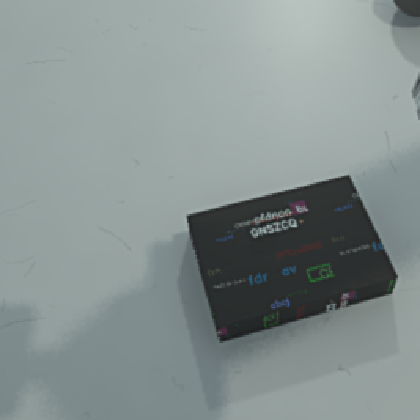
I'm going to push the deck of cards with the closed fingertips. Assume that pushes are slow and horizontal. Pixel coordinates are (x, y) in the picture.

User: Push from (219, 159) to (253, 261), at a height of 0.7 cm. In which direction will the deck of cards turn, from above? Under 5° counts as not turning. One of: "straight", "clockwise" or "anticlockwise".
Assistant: anticlockwise

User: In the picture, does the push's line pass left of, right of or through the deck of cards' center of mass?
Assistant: Left of it
